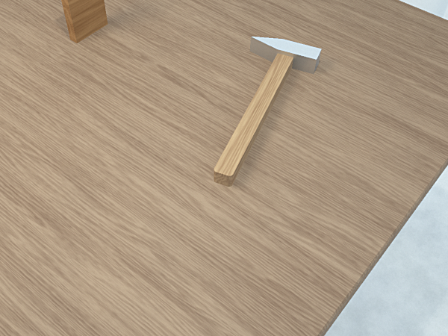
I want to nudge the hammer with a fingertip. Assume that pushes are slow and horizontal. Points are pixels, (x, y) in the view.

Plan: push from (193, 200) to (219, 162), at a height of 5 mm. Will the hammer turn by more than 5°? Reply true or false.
false
